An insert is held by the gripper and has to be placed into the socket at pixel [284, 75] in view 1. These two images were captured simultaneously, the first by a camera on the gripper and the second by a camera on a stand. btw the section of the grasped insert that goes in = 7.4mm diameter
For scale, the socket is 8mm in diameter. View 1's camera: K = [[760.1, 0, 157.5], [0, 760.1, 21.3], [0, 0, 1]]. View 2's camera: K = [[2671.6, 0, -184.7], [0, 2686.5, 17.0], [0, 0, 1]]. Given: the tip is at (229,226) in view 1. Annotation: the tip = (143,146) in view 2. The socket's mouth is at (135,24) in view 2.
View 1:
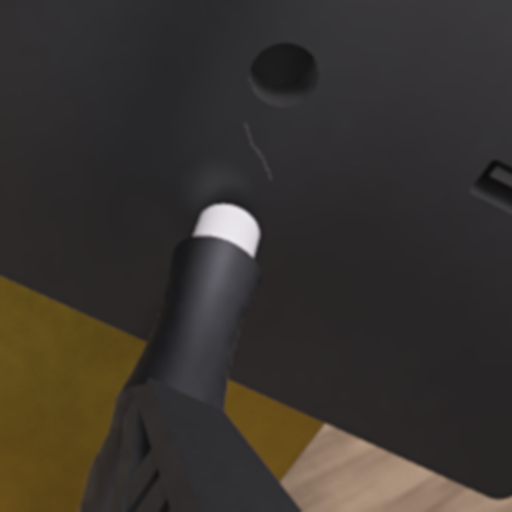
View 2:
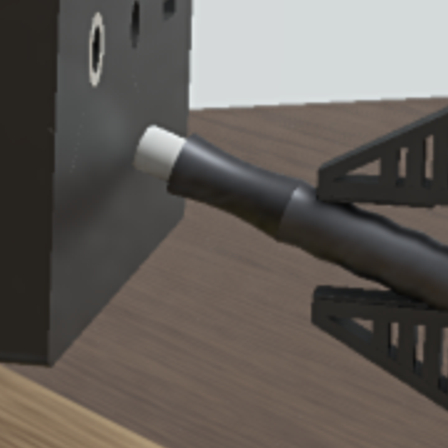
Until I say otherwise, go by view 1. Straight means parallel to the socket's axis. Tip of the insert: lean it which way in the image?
Left
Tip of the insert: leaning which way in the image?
Right
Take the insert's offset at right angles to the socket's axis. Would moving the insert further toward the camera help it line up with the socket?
Yes
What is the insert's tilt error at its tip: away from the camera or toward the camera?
The tip is off by 10° toward the camera.
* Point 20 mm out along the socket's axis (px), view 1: (309,158)
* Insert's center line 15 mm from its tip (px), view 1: (197,327)
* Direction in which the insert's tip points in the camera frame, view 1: [0.30, -0.50, 0.81]
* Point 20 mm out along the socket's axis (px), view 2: (261,31)
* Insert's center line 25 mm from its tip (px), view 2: (285,208)
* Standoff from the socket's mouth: 1 mm
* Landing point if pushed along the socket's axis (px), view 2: (135,145)
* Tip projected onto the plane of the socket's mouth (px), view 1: (229,220)
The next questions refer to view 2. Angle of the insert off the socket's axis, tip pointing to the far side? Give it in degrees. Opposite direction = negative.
5
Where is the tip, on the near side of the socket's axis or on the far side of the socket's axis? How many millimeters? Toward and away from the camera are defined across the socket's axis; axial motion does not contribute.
7 mm to the far side
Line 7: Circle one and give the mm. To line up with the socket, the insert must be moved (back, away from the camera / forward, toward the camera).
Forward, toward the camera, 7 mm
